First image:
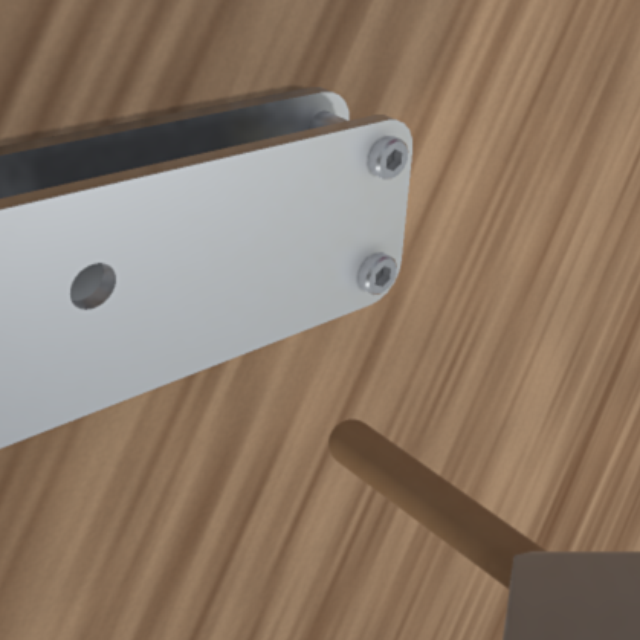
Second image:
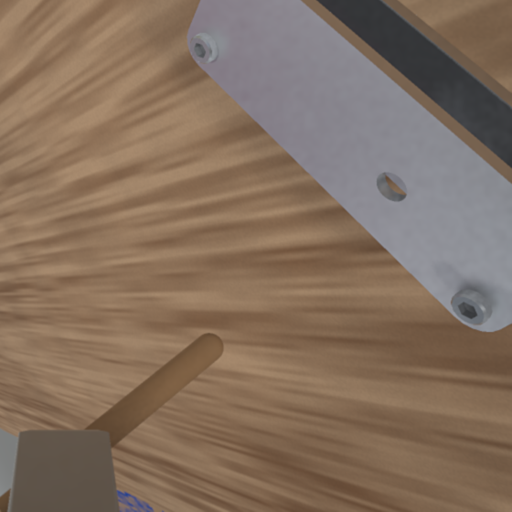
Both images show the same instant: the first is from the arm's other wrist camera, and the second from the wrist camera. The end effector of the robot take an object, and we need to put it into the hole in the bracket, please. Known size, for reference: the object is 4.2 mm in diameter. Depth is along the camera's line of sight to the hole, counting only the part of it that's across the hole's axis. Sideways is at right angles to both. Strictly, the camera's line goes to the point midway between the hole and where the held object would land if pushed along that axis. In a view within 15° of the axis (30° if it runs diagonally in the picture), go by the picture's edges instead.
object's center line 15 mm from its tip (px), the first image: [449, 513]
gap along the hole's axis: 43.9 mm
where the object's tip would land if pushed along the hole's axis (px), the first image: [79, 261]
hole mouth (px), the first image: [93, 286]
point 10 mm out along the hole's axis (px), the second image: [356, 214]
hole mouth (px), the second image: [391, 187]
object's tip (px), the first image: [336, 431]
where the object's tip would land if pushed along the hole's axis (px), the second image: [388, 205]
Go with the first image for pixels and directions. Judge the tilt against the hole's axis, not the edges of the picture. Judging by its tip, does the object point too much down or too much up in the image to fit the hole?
up
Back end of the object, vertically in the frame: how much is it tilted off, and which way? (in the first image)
2°, down
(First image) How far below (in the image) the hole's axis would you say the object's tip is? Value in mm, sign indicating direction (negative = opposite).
-1.4
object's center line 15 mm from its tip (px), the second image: [148, 396]
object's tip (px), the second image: [218, 339]
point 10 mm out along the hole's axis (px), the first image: [143, 320]
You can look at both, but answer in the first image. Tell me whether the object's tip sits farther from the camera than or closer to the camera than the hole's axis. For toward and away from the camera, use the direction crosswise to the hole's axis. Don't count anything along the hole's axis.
closer
